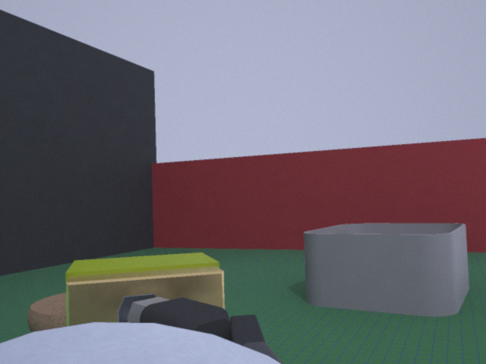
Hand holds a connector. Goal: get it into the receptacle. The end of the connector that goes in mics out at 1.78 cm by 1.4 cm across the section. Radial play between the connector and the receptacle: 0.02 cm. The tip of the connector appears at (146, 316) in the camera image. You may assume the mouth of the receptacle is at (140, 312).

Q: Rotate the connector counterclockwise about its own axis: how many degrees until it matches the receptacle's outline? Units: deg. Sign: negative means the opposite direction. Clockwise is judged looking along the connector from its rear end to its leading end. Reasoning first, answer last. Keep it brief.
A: Across its leading end, its midline runs from (145, 299) to (147, 332)
Matched to the receptacle, that would run from (146, 299) to (147, 332)
So it's rolled about 1° counterclockwise
Final answer: -1
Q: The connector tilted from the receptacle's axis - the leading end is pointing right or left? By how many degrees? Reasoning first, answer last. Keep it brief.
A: Leading end at (146, 316)
20 mm back along its center line: (170, 324)
If it were straight, that would be at (150, 328)
The difference has a component of 20.9 px right
At about 2.62 px/mm, that's 20.9 / 2.62 = 8.0 mm
Its rear end leans asin(8.0 / 20) = 24° that way, so its leading end points left
Final answer: 24° left
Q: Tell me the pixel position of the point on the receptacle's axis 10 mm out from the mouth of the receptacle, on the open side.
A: (141, 317)
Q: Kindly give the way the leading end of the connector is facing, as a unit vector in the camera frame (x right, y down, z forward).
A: [-0.62, 0.06, 0.78]
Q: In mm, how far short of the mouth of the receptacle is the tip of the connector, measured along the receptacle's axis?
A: Can't tell exactly from nearly end-on: probably 0 to 15 mm. A side view would help.
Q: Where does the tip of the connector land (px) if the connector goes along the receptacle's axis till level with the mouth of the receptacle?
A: (145, 311)
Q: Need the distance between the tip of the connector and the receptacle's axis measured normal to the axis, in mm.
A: 2.4
